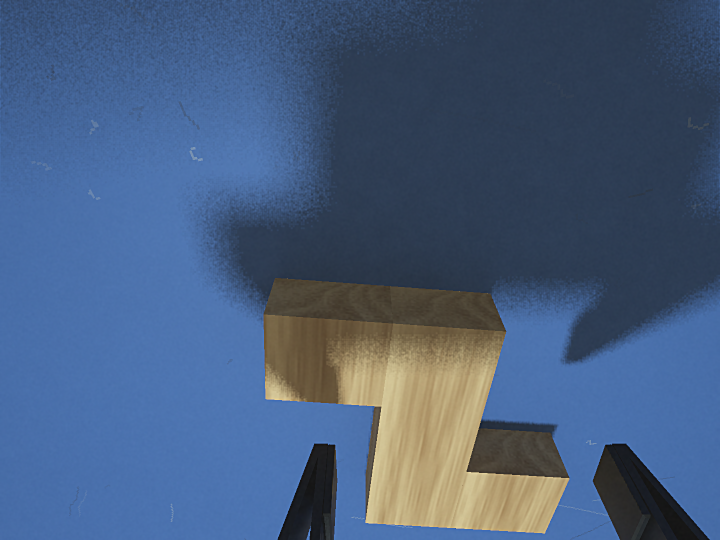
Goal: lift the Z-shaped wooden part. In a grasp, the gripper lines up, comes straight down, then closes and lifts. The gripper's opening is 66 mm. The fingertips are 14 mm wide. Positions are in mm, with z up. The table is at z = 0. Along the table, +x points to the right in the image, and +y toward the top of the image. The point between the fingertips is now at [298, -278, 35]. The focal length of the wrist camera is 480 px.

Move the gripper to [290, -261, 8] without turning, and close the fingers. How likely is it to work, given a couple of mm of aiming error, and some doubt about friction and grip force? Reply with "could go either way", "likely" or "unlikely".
unlikely

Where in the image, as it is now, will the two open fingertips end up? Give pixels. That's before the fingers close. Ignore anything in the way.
[313, 340] and [544, 339]
